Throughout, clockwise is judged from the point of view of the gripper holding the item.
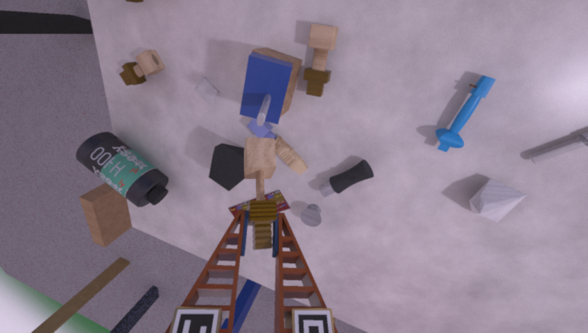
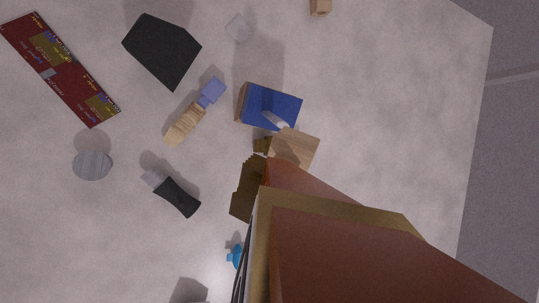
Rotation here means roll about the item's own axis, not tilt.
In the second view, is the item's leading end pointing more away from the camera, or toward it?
away
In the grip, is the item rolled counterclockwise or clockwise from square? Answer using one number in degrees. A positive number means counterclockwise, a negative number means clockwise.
-2
